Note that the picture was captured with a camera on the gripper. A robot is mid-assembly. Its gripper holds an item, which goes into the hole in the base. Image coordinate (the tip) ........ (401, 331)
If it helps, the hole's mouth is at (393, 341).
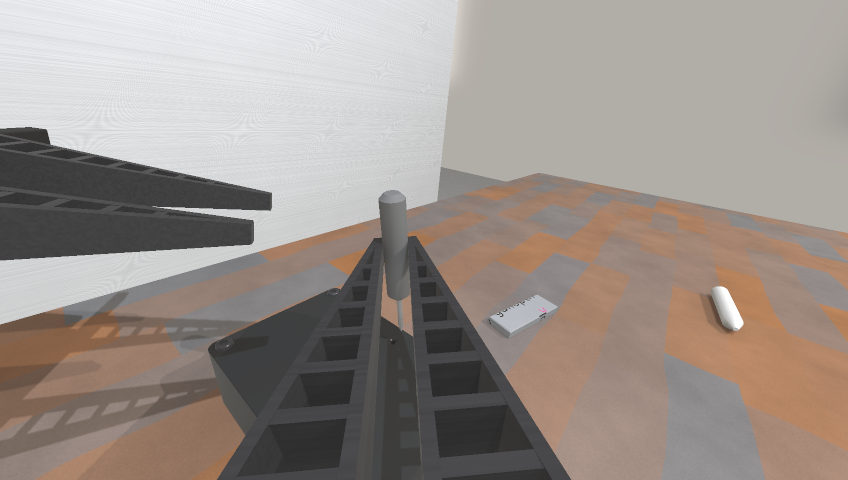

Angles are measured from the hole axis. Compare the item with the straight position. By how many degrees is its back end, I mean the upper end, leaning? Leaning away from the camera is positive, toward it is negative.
-4°
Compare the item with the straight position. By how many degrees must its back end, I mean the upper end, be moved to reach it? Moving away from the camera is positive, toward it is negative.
+4°
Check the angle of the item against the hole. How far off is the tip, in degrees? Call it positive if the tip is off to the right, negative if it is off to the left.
+6°
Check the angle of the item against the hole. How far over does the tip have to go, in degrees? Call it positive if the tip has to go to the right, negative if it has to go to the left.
-6°
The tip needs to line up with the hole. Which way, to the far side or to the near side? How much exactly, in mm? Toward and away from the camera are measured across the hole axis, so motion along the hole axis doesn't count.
0.2 mm to the near side
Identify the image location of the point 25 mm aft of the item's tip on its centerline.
(398, 286)
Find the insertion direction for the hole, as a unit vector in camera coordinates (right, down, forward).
[-0.08, 0.90, 0.42]
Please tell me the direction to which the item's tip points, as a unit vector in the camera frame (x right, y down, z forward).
[0.01, 0.87, 0.49]
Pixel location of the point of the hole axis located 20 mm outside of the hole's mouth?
(394, 305)
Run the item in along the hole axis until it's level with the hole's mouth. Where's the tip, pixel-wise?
(400, 341)
